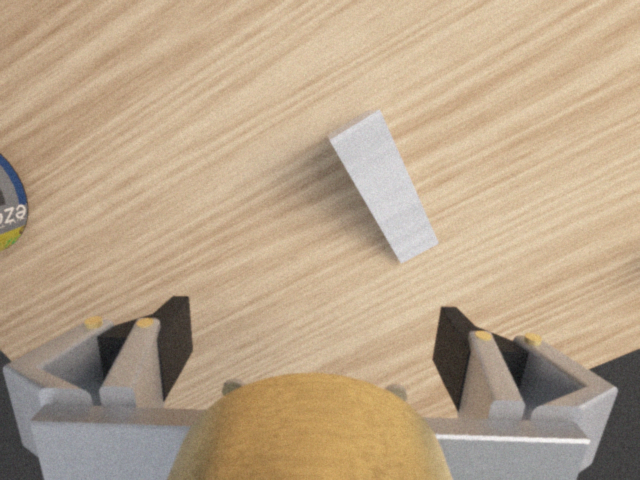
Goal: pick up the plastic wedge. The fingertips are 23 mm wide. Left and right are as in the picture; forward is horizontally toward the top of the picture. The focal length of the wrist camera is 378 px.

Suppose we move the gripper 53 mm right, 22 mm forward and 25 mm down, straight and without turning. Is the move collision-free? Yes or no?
Yes

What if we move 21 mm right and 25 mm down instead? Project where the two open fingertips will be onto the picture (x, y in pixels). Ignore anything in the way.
(258, 293) and (467, 302)

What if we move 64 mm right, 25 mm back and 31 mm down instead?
(356, 335) and (548, 342)

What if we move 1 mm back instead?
(191, 326) and (436, 335)

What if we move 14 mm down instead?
(202, 305) and (426, 314)

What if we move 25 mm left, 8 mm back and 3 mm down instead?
(128, 338) and (365, 347)

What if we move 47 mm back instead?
(203, 426) and (424, 433)

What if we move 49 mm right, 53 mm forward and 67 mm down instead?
(323, 157) and (506, 165)
